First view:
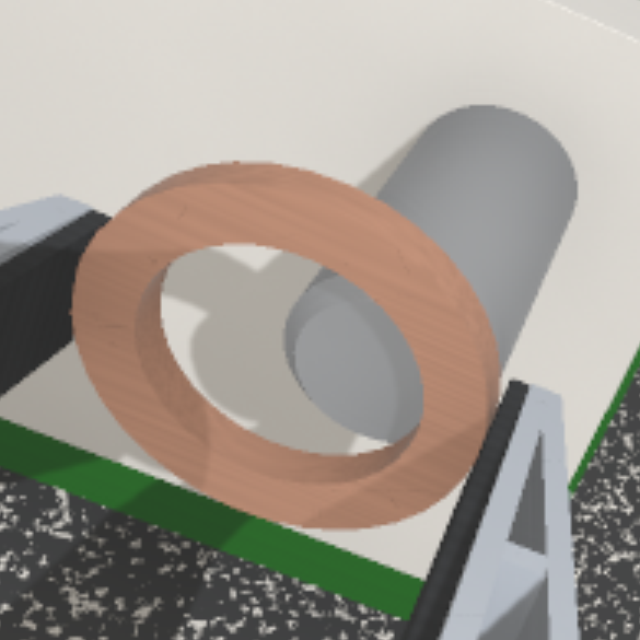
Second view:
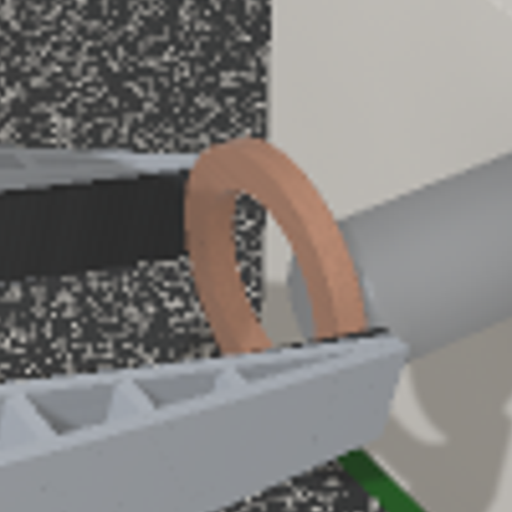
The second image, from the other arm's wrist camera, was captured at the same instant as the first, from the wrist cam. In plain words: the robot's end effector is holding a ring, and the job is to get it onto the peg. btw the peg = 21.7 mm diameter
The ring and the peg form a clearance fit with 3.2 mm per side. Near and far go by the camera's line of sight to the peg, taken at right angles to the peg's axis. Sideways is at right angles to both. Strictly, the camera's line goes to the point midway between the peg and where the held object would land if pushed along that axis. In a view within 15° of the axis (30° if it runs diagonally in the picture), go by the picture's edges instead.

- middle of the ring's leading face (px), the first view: (299, 344)
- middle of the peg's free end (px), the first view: (381, 374)
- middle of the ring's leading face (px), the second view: (286, 278)
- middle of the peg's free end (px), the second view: (324, 311)
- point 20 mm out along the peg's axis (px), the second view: (194, 362)
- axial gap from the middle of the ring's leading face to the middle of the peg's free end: 0.6 mm
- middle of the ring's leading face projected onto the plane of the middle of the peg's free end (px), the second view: (289, 276)
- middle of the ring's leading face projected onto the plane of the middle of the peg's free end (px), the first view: (302, 340)
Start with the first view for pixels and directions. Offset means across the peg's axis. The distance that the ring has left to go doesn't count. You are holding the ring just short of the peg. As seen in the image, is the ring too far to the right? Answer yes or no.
No
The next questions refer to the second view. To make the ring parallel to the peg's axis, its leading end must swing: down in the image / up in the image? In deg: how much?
up, 1°
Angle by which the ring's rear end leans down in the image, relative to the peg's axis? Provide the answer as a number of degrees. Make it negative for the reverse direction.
-1
